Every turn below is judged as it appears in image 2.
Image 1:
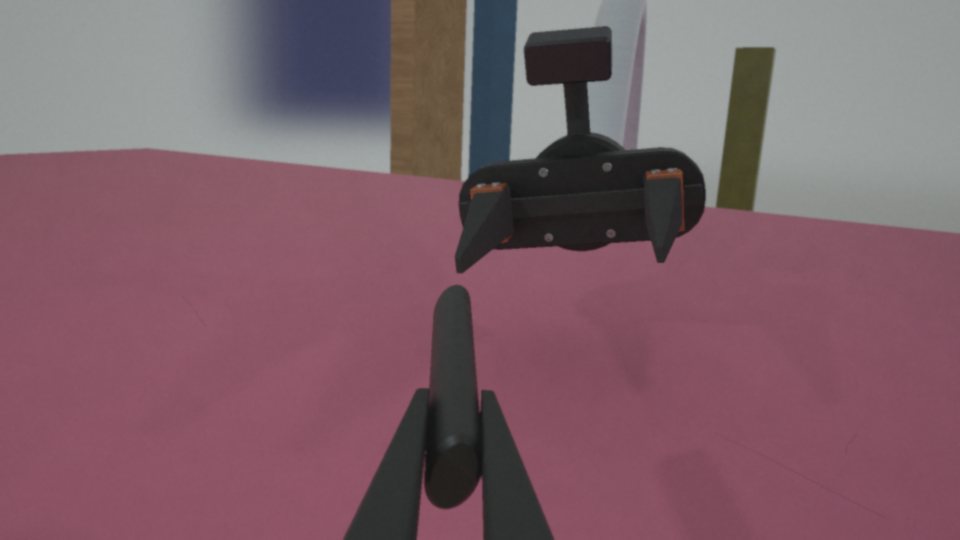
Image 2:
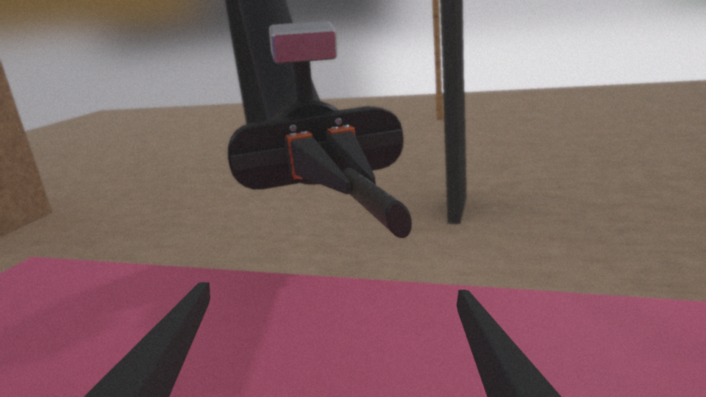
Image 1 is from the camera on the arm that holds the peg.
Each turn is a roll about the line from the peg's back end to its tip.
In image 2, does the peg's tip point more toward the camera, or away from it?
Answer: toward
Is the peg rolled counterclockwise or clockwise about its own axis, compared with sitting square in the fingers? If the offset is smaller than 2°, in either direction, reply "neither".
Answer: counterclockwise
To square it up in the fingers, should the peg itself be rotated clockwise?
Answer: yes
